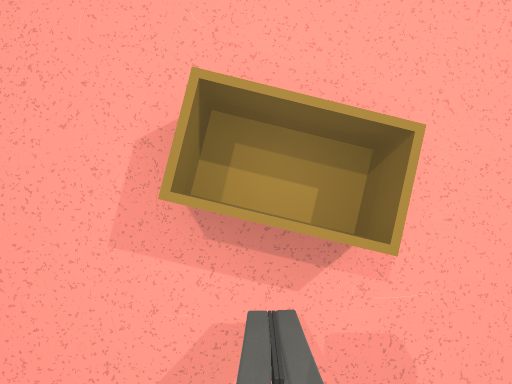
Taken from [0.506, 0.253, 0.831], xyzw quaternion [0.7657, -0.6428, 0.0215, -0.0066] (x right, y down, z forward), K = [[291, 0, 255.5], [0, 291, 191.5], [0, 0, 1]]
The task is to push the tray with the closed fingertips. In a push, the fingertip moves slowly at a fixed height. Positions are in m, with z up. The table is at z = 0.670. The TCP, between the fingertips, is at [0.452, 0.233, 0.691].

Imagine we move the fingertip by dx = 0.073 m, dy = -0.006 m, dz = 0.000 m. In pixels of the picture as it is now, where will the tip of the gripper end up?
[310, 173]

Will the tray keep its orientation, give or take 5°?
No.
